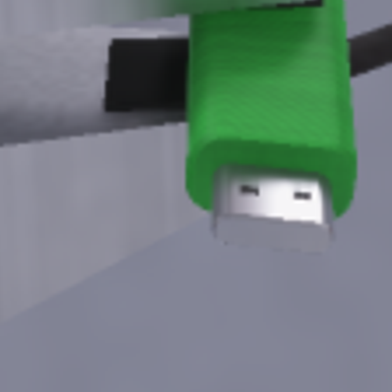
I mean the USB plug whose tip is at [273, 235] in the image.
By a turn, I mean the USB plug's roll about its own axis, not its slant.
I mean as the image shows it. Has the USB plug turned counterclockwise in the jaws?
no
